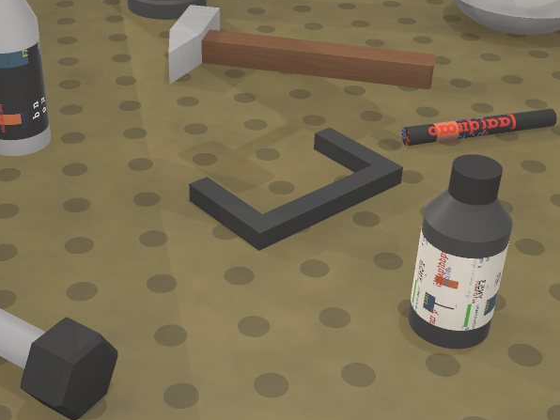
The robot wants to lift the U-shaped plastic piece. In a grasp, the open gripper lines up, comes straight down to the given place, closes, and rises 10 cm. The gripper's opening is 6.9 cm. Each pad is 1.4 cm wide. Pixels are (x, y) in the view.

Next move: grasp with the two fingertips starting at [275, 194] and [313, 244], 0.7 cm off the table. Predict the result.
It's held firmly, and lifts cleanly.
